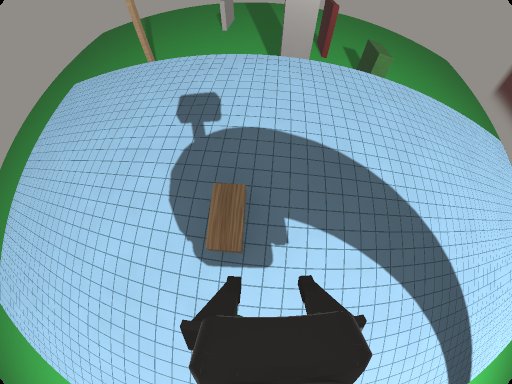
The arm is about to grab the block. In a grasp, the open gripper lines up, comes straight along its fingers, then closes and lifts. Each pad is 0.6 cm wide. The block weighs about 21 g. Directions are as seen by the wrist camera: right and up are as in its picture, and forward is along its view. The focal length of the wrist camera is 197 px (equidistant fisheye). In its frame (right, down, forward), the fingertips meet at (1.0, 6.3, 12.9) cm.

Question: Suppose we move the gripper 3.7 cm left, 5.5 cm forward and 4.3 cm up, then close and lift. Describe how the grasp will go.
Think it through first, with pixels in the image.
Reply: Open fingertips: (207, 212) and (248, 213)
Their height above the table: 0.5 cm
Way in: clear.
The fingers overlap it by 2.0 cm from their tips.
Width at the pads: 2.9 cm
Once gripped, the pads press on it head-on.
Weight: about 21 g
Center of mass: (227, 218)
The pads can hold that.
Answer: It's held firmly, and lifts cleanly.
